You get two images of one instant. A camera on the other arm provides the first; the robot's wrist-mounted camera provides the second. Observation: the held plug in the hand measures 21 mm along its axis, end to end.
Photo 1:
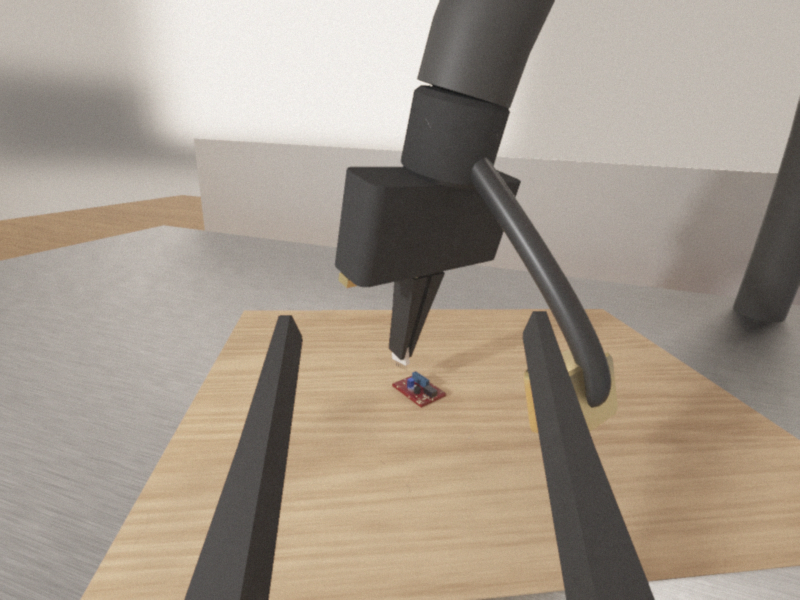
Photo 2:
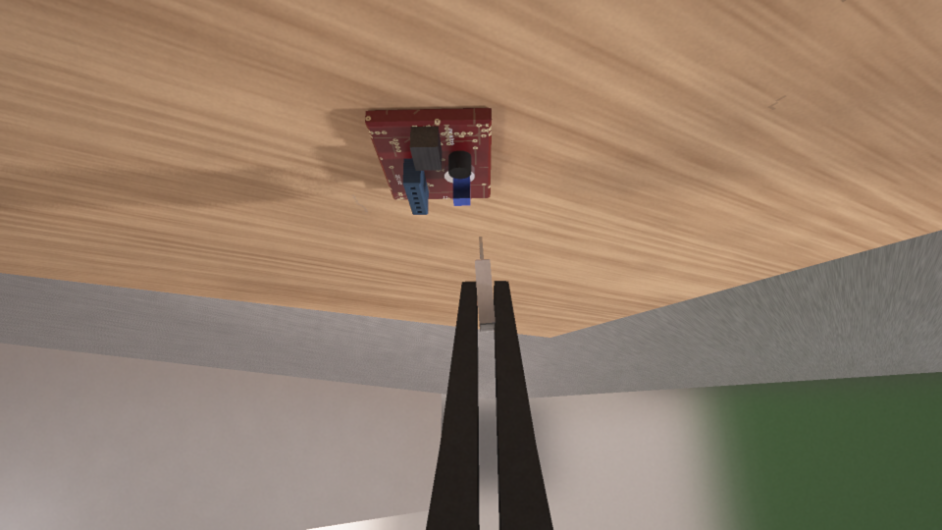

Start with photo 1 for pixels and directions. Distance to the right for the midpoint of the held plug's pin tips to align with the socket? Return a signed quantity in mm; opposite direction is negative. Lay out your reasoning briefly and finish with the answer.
Tip at (401, 368), socket at (420, 375)
Gap along the axis ≈ 8.9 mm
Pushed straight in, it lands at (400, 378)
Its miss has a component of 19.8 px to the left
Scale that way ≈ 1.27 px/mm
Offset = 19.8 / 1.27 = 15.6 mm
Answer: 15.6
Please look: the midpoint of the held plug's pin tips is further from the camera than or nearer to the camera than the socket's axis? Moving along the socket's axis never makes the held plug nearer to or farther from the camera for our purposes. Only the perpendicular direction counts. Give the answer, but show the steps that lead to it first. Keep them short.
Photo 1: tip at (401, 368), socket at (420, 375)
Photo 2: tip at (480, 244), socket at (416, 201)
Let g be the gap along the axis, d the offset away from photo 1's camera, and s the offset to the right in photo 1
s ≈ -15.7 mm
In photo 1 it looks 4.4 mm out along the axis: 0.85 g + 0.52 d + 0.01 s = 4.4
In photo 2 it looks 16.1 mm across the axis (right is positive): -0.57 d - 0.82 s = 16.1
Solving: g = 8.8 mm, d = -5.7 mm
Answer: Nearer
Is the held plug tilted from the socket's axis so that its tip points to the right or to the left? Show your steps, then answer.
Tip at (401, 368)
10 mm back along its center line: (400, 356)
If it were straight, that would be at (401, 356)
The difference has a component of 1.5 px to the left
At about 1.3 px/mm, that's 1.5 / 1.3 = 1.2 mm
Its back end leans asin(1.2 / 10) = 7° that way, so its tip points to the right
Answer: Right
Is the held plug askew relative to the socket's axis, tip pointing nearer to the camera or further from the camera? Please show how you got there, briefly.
Tip at (401, 368)
10 mm back along its center line: (400, 356)
If it were straight, that would be at (401, 356)
The difference has a component of 0.2 px further from the camera
At about 0.64 px/mm, that's 0.2 / 0.64 = 0.3 mm
Its back end leans asin(0.3 / 10) = 2° that way, so its tip points nearer to the camera
Answer: Nearer
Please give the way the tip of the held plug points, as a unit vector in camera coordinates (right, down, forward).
[0.06, 0.94, 0.33]
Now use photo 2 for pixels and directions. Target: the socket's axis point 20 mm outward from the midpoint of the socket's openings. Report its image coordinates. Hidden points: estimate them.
(413, 280)
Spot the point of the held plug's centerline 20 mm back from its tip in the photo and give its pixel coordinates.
(486, 325)
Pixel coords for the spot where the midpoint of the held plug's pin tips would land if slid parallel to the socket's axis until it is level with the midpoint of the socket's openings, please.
(480, 211)
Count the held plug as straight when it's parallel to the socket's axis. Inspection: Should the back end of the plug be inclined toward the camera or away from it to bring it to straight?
The back end should be inclined 5° toward the camera.
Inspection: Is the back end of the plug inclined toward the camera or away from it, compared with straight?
The back end is inclined 5° away from the camera.
